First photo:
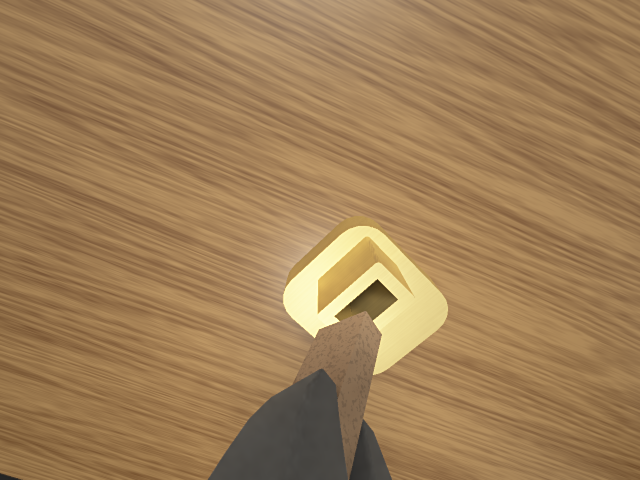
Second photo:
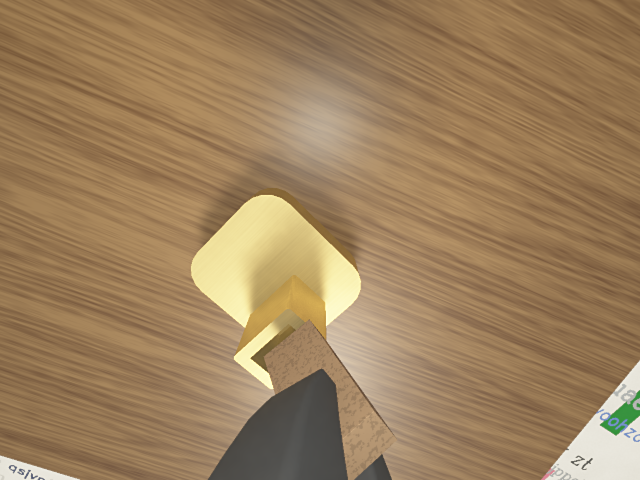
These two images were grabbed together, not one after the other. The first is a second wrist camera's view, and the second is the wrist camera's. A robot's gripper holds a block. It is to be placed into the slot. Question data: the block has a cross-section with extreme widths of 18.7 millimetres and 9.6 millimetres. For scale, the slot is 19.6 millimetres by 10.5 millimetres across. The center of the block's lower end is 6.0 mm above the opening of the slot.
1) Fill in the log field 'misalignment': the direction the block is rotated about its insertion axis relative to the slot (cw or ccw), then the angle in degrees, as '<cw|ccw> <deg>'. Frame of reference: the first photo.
cw 10
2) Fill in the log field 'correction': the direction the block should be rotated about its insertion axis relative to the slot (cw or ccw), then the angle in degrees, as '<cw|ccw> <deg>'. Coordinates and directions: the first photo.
ccw 10
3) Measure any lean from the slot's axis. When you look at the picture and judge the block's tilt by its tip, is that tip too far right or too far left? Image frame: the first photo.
The tip is too far right.
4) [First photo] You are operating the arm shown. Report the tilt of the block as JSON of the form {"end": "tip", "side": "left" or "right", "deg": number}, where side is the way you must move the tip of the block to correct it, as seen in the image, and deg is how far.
{"end": "tip", "side": "left", "deg": 18}
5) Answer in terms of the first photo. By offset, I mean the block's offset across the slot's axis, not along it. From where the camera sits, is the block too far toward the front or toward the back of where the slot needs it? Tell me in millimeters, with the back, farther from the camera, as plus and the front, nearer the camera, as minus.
+4 mm
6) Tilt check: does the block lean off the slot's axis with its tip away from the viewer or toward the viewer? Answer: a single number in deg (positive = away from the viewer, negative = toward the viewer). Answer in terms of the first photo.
-4
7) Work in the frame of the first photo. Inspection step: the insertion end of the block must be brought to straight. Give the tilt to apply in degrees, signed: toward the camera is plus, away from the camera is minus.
-4°
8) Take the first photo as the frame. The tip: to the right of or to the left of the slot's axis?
Left
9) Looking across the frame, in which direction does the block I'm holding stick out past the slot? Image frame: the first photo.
To the left.
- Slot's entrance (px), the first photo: (366, 307)
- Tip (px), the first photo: (349, 331)
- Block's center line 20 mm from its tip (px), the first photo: (333, 377)
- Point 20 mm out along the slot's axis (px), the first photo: (374, 342)
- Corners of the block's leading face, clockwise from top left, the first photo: (318, 329), (365, 310), (382, 334), (334, 350)
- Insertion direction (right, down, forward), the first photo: [0.00, -0.30, 0.95]
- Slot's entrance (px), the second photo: (279, 350)
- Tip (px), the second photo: (295, 347)
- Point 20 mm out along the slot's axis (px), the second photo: (272, 391)
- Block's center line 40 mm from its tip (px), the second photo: (336, 428)
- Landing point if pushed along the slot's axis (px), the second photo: (296, 337)
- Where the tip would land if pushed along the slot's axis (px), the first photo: (348, 321)
